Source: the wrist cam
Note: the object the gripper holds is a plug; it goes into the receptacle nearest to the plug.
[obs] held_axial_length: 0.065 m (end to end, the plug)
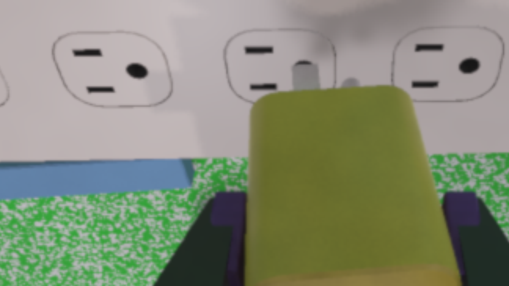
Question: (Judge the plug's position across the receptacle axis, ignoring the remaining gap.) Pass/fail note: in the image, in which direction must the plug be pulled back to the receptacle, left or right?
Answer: Left
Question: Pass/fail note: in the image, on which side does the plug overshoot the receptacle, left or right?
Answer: Right
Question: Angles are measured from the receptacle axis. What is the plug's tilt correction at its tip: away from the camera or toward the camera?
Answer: The tip needs 4.9° toward the camera.
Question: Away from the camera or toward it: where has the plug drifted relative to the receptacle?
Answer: Toward it
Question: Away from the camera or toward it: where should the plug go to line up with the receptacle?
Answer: Away from it
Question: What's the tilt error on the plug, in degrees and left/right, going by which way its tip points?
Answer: 3.8° left
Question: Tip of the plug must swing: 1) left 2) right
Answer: 2
